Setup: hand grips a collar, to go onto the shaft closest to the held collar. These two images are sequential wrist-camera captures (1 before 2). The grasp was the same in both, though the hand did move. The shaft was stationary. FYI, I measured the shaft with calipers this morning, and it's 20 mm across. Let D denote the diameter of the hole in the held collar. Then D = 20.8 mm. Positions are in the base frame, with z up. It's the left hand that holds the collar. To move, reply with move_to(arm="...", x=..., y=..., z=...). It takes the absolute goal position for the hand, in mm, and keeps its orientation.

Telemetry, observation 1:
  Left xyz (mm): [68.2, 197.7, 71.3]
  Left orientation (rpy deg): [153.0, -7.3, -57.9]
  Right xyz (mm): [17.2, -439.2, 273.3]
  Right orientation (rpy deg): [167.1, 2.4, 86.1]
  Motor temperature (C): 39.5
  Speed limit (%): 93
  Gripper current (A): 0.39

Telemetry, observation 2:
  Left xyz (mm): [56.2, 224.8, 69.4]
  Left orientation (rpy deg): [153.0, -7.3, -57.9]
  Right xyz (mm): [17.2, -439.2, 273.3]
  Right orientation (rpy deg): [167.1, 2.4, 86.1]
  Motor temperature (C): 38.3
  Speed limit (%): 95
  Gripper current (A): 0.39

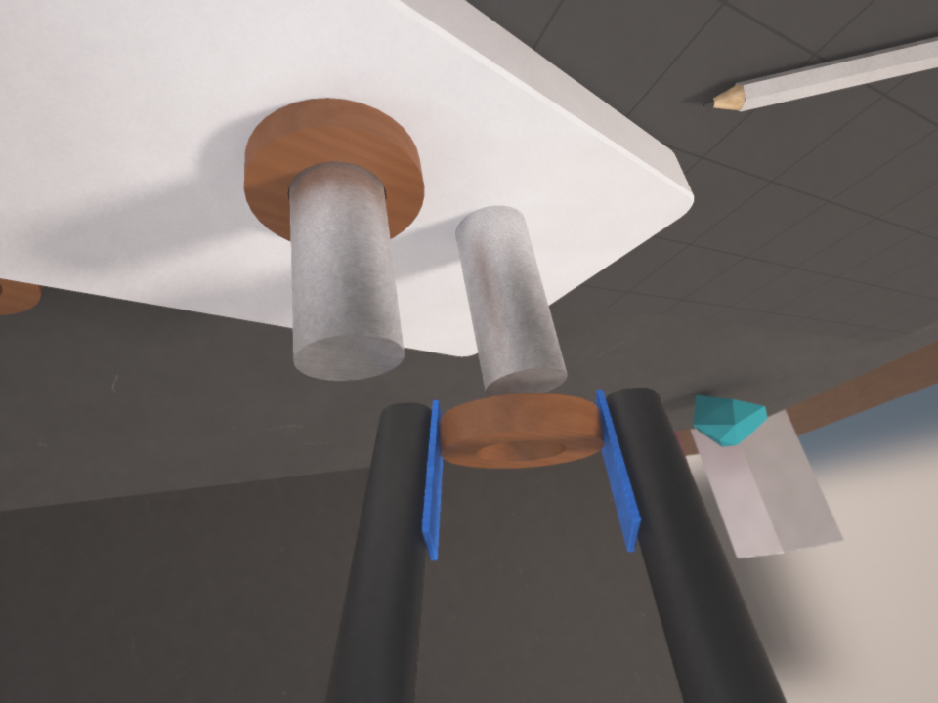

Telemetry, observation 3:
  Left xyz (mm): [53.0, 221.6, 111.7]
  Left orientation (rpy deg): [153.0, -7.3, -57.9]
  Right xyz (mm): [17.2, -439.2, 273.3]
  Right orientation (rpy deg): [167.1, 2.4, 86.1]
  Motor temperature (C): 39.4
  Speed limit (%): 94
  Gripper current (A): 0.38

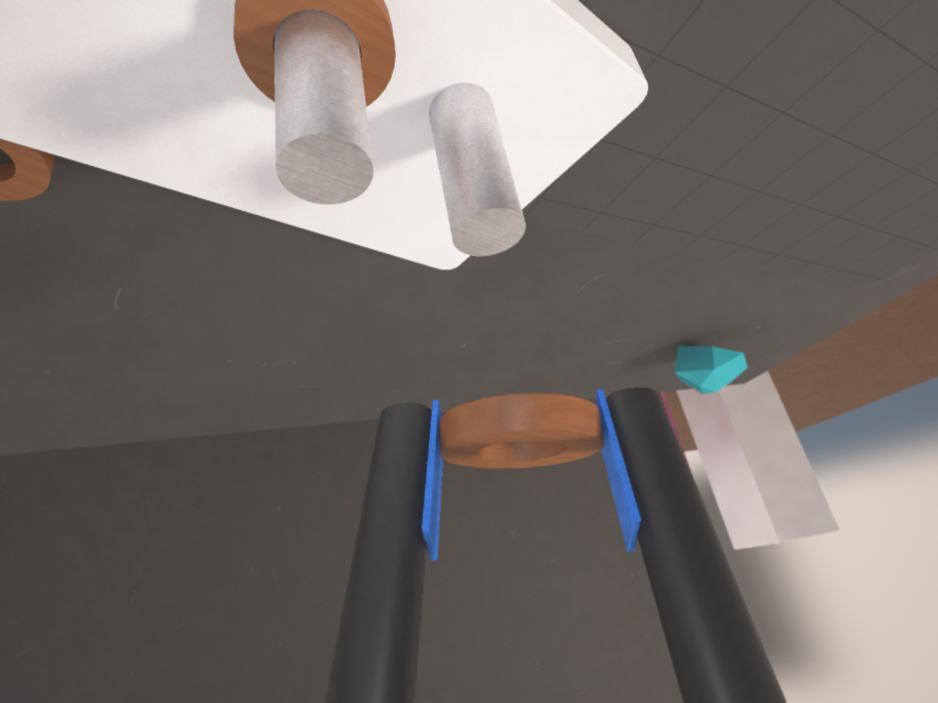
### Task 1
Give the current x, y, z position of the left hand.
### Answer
[53.0, 221.6, 111.7]

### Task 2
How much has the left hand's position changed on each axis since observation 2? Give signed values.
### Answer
[-3.2, -3.2, 42.3]
